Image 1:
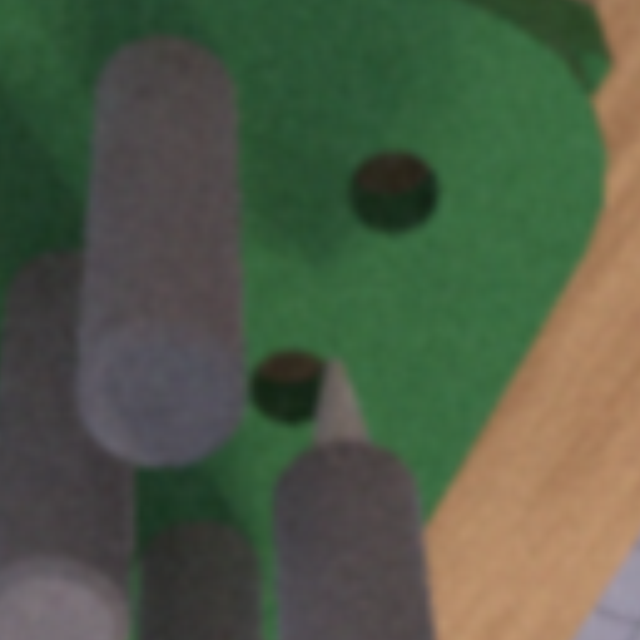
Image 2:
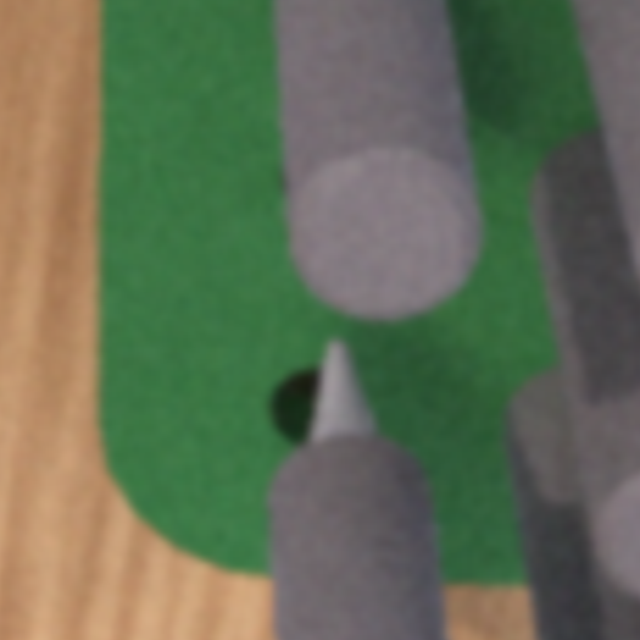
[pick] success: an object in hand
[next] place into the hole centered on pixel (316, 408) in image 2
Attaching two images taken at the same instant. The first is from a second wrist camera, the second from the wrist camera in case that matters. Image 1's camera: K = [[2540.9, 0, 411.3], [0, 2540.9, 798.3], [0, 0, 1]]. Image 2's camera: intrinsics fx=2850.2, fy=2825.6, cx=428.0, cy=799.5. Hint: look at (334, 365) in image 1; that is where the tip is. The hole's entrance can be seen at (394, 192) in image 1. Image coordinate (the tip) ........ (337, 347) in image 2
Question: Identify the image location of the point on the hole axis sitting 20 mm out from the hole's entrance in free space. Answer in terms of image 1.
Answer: (410, 318)
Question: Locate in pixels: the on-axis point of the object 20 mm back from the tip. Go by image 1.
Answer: (346, 505)
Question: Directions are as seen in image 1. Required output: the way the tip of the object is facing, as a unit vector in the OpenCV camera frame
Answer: [-0.07, -0.65, 0.76]
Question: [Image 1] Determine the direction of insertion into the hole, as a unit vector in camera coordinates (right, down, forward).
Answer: [-0.07, -0.65, 0.76]
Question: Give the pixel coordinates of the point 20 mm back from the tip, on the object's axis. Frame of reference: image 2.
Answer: (350, 505)
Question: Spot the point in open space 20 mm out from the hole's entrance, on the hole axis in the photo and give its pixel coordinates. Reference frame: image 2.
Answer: (327, 559)
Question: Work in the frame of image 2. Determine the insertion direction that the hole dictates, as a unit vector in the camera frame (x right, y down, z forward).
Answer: [-0.07, -0.65, 0.76]
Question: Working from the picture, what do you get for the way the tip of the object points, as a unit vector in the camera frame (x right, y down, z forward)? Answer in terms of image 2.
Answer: [-0.07, -0.65, 0.76]
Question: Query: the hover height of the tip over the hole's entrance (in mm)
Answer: 10 mm
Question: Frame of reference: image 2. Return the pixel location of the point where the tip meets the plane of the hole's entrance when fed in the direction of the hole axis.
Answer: (332, 280)
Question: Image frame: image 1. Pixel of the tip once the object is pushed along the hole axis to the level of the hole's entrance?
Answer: (329, 304)
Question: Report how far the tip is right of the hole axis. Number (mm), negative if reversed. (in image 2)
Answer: 2
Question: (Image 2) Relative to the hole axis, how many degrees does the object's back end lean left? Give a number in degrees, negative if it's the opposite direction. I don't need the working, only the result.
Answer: 0
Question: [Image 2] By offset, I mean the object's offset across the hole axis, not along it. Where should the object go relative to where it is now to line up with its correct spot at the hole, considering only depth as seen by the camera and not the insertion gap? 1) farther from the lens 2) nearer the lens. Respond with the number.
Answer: 1
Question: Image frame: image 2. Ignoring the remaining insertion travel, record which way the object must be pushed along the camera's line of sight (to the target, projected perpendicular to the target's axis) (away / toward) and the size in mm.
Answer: Away, 11 mm
